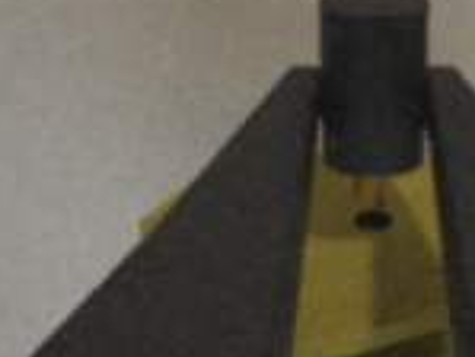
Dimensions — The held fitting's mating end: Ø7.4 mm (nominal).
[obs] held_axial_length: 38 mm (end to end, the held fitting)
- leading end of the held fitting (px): [373, 199]
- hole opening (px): [373, 220]
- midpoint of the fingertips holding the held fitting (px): [372, 87]
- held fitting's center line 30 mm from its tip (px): [373, 45]
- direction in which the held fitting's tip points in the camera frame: [0.00, 0.93, 0.37]
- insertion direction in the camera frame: [0.00, 0.93, 0.37]
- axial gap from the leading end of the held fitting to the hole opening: 10 mm
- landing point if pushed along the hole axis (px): [373, 244]
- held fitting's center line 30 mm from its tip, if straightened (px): [373, 45]

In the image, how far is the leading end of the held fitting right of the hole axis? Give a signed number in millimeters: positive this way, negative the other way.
0

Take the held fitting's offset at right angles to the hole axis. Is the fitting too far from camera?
No

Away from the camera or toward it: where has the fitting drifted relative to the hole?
Toward it
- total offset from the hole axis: 8 mm
